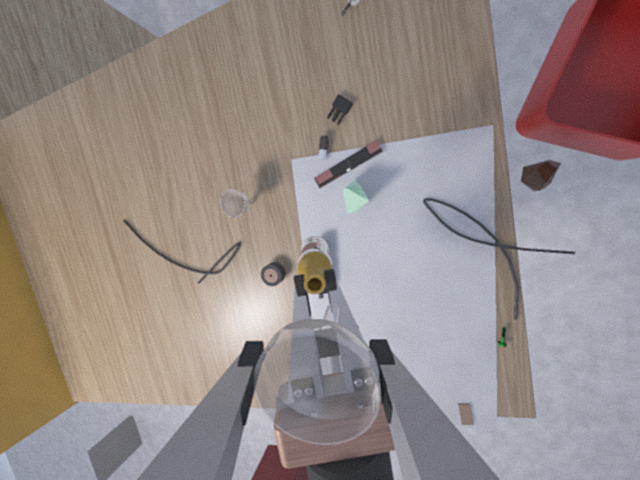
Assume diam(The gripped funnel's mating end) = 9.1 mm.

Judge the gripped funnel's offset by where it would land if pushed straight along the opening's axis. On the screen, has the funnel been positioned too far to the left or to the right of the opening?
It has been positioned too far to the right.
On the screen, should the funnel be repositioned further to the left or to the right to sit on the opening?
It should be repositioned further to the left.
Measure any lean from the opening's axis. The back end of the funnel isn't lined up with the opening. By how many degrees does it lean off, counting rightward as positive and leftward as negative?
-9.7°
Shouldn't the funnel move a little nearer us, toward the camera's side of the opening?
Yes
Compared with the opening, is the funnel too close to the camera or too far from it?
Too far
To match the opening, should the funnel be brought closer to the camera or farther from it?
Closer
